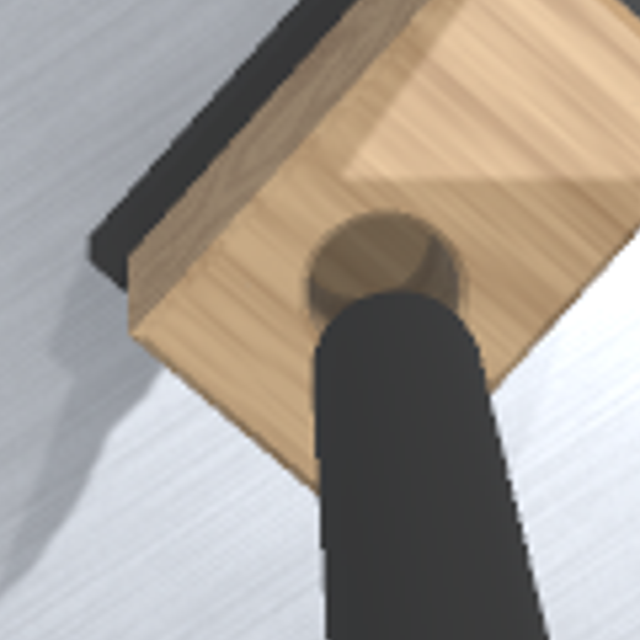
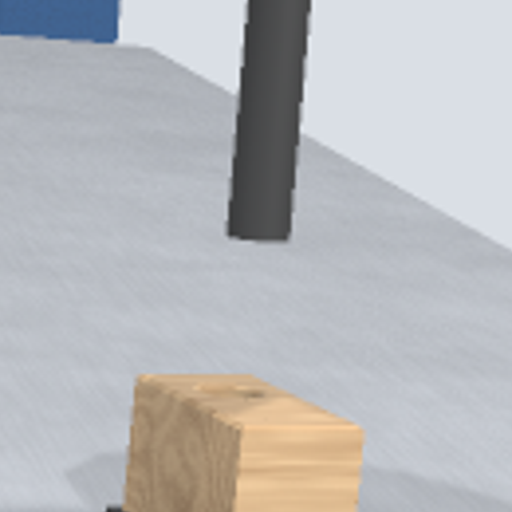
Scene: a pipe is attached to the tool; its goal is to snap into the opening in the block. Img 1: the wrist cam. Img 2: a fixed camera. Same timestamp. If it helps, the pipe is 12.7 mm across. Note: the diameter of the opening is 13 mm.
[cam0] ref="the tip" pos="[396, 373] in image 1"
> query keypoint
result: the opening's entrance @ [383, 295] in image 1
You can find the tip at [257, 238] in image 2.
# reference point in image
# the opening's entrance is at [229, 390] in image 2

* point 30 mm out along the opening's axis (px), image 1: [420, 397]
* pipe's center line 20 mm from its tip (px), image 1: [410, 465]
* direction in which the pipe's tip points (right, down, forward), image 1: [0.05, -0.13, 0.99]
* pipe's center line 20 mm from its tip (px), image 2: [266, 138]
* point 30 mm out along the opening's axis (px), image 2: [244, 241]
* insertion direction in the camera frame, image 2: [-0.10, 0.99, 0.05]
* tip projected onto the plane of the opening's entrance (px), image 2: [242, 391]
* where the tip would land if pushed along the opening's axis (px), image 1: [362, 272]
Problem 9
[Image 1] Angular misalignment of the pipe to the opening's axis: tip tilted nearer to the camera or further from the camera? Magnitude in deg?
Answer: 1 deg nearer
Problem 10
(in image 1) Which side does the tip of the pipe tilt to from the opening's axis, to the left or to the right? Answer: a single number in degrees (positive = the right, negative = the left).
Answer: 3
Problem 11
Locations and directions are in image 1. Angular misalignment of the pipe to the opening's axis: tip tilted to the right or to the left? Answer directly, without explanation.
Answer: right
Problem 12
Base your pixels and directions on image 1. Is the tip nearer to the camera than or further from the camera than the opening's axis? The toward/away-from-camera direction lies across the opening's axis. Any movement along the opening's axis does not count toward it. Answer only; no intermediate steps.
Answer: nearer
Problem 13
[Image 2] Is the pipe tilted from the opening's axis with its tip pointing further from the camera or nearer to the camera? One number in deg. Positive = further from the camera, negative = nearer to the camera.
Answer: -3
